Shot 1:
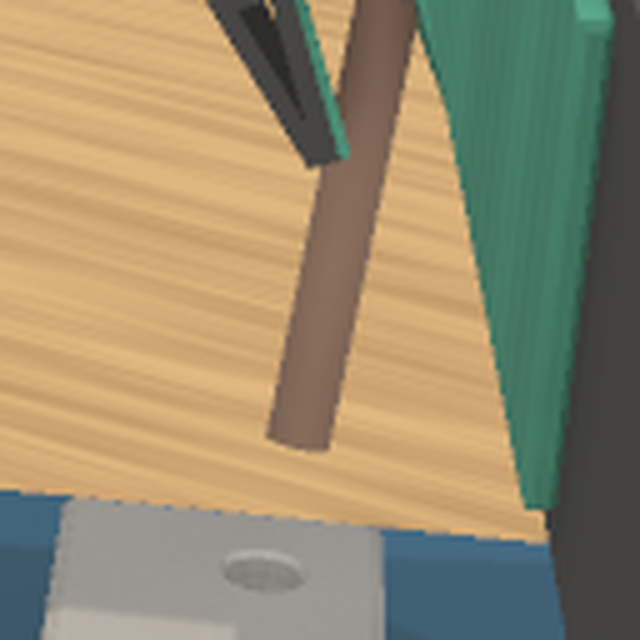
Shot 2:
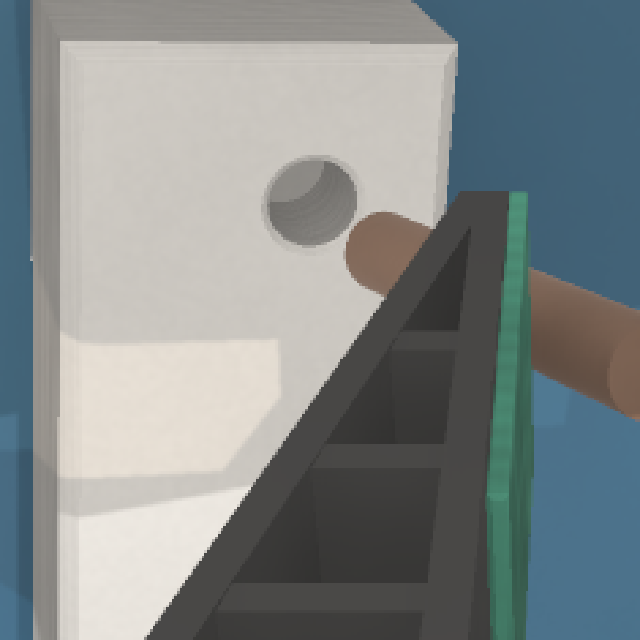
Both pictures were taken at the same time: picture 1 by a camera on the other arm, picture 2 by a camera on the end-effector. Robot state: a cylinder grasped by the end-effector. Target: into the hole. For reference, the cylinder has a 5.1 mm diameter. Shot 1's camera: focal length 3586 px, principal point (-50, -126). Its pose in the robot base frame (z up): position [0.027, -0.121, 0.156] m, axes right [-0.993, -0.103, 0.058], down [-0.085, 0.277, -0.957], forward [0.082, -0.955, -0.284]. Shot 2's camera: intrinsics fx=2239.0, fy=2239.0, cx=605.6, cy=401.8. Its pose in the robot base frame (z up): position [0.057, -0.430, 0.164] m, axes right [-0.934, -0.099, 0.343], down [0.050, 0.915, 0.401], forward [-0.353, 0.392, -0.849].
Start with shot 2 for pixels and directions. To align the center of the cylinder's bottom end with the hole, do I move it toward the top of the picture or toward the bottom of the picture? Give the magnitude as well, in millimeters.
0.5 mm down
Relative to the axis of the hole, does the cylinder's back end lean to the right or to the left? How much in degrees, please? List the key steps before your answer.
Tip at (382, 251)
30 mm back along its center line: (596, 347)
If it were straight, that would be at (531, 449)
The difference has a component of 71.7 px to the right
At about 18.4 px/mm, that's 71.7 / 18.4 = 3.9 mm
Its back end leans asin(3.9 / 30) = 7° that way, so its tip points to the left
Final answer: 7 deg right
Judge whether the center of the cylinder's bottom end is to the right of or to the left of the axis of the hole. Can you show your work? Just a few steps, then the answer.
Tip at (382, 251), hole at (314, 205)
Gap along the axis ≈ 11.1 mm
Pushed straight in, it lands at (340, 194)
Its miss has a component of 26.4 px to the right
Scale that way ≈ 14.58 px/mm
Offset = 26.4 / 14.58 = 1.8 mm
Final answer: right
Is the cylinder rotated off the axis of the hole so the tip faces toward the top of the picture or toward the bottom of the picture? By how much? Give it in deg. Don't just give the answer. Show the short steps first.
Tip at (382, 251)
30 mm back along its center line: (596, 347)
If it were straight, that would be at (531, 449)
The difference has a component of 86.7 px toward the top of the picture
At about 17.41 px/mm, that's 86.7 / 17.41 = 5.0 mm
Its back end leans asin(5.0 / 30) = 10° that way, so its tip points toward the bottom of the picture
Final answer: 10 deg down
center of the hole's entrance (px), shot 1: (263, 570)
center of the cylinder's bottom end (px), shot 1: (297, 441)
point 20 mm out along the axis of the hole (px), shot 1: (284, 339)
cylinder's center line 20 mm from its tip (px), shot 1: (348, 196)
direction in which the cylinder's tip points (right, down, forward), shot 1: [-0.19, 0.98, 0.12]
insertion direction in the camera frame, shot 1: [-0.06, 0.96, 0.28]
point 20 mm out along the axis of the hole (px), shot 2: (391, 314)
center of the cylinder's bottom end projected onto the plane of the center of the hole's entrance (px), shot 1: (285, 568)
